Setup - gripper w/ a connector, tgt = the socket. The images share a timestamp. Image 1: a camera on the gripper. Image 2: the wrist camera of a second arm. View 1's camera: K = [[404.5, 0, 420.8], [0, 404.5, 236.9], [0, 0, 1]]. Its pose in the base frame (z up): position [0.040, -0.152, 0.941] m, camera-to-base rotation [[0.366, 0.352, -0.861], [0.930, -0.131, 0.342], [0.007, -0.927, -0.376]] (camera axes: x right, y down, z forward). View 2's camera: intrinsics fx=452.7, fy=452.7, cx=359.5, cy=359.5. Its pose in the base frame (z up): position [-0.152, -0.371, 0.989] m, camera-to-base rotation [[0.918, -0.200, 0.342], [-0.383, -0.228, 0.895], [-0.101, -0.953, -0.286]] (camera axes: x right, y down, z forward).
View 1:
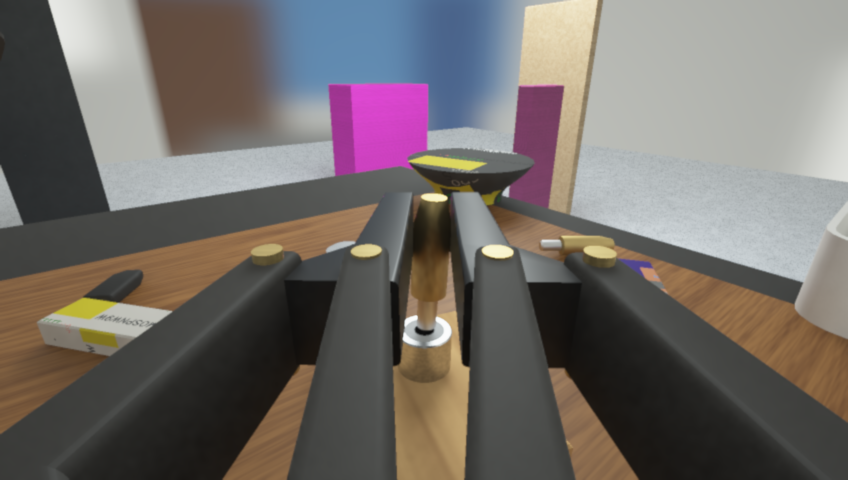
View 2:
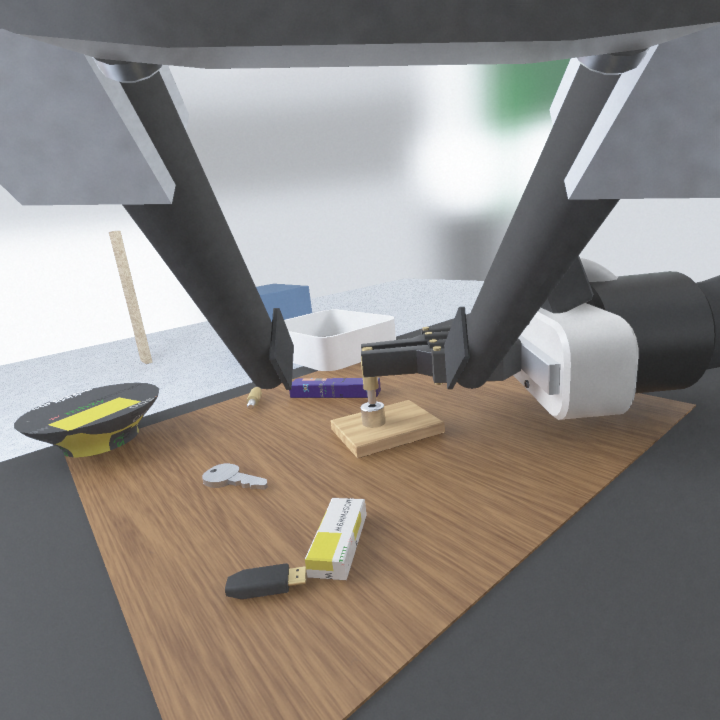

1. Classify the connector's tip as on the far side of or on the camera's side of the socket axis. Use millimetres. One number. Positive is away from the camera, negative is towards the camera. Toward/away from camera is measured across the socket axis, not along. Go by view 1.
-0.3
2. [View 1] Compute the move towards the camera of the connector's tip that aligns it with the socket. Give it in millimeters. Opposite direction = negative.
-0.3
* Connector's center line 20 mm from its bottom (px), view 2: (369, 374)
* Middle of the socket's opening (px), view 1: (424, 329)
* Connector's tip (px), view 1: (426, 326)
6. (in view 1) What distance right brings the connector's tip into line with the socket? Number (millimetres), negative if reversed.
-0.5
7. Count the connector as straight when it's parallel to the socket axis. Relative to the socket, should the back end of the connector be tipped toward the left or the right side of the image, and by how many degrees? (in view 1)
Toward the left side, 2 degrees
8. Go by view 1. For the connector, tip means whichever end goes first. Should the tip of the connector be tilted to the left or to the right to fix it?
The tip should be tilted to the right.
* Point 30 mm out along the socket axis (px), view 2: (368, 362)
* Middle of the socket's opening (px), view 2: (372, 405)
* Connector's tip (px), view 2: (372, 403)
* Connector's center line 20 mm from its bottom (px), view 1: (430, 262)
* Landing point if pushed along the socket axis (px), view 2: (372, 405)
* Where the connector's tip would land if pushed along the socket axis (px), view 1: (426, 330)
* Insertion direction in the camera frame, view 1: [-0.01, 0.93, 0.38]
